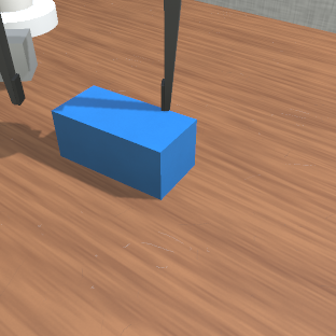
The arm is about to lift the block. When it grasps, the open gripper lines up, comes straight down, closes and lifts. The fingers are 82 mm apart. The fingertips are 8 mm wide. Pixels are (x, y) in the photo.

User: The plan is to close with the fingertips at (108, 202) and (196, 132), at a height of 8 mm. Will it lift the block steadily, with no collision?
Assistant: Yes
